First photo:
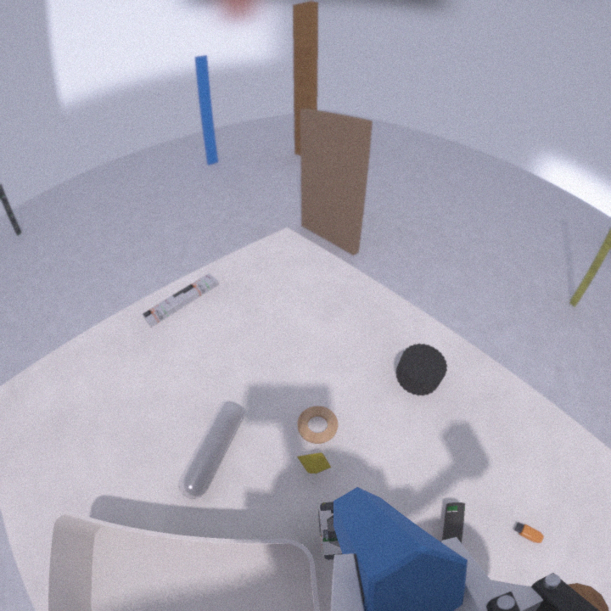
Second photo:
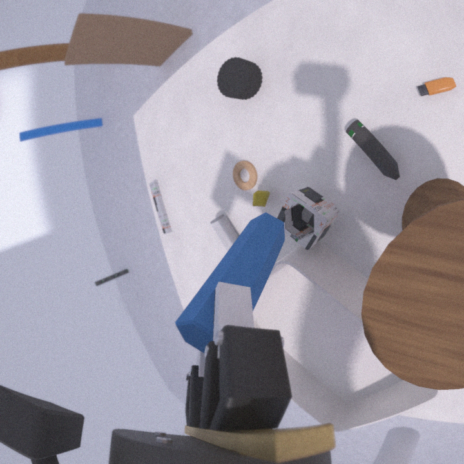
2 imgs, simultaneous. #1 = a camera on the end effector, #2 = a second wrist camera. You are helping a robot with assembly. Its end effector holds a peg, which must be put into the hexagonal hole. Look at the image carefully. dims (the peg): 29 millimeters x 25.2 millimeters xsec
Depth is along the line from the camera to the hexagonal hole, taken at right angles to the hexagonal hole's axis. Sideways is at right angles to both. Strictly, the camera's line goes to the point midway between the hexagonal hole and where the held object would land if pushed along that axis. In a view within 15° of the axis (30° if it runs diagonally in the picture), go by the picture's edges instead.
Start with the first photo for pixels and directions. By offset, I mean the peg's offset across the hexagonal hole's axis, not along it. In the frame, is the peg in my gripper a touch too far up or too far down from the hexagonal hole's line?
up
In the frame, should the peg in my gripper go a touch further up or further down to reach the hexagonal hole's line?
down
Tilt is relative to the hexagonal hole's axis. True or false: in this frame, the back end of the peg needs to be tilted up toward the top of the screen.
True
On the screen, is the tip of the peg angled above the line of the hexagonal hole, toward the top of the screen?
Yes
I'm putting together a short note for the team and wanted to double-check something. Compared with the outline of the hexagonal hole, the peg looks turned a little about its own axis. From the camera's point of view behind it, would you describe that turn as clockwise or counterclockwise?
Clockwise
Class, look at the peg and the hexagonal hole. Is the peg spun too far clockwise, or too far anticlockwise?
clockwise
